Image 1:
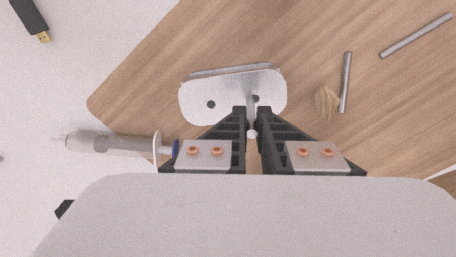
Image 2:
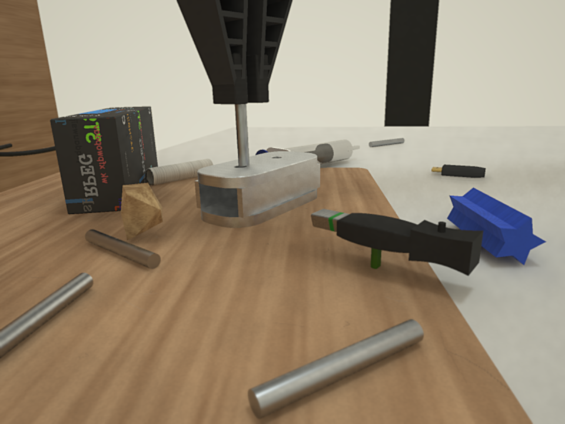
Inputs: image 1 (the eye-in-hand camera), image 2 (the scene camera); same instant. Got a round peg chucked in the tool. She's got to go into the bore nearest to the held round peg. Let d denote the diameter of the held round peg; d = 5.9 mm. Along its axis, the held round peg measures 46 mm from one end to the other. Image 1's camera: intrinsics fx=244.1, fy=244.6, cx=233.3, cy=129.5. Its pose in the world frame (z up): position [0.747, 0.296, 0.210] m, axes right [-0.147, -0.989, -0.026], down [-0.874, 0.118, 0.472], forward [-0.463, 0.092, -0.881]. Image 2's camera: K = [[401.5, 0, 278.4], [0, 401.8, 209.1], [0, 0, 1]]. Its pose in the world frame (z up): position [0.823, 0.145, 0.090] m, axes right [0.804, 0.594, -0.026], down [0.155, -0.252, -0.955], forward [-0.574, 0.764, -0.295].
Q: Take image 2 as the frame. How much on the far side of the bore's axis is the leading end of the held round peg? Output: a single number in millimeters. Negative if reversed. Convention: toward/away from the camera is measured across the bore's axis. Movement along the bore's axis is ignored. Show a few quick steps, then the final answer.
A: Image 2: tip at (244, 165), bore at (240, 166)
Image 1: tip at (250, 100), bore at (254, 99)
Let g be the gap along the axis, d the offset away from image 2's camera, and s the offset to the right in image 2
s ≈ 2.0 mm
In image 2 it looks 0.7 mm out along the axis: 0.98 g + 0.19 d = 0.7
In image 1 it looks -3.2 mm across the axis (right is positive): -0.76 d - 0.65 s = -3.2
Solving: g = 0.2 mm, d = 2.5 mm
Final answer: +2.5

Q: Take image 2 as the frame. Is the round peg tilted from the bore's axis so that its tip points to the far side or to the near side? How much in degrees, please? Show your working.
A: If it were straight, the round peg would be seen about 79° from end-on
It's seen about 81° from end-on
Its tail end leans 81 - 79 = 2° to the far side, so its tip points to the near side
Final answer: Near side, 2°

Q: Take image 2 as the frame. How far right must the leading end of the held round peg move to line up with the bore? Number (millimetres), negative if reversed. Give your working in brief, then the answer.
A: Tip at (244, 165), bore at (240, 166)
Gap along the axis ≈ 0.2 mm
Pushed straight in, it lands at (244, 165)
Its miss has a component of 3.8 px right
Scale that way ≈ 1.95 px/mm
Offset = 3.8 / 1.95 = 1.9 mm
Final answer: -1.9
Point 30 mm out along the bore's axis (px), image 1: (257, 117)
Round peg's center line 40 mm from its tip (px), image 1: (251, 128)
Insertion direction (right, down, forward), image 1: [0.03, -0.47, 0.88]
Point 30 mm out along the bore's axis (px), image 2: (236, 106)
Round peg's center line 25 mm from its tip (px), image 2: (241, 115)
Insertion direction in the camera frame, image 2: [0.03, 0.96, 0.29]
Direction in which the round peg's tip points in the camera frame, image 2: [0.04, 0.96, 0.27]
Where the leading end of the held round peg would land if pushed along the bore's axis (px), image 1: (250, 99)
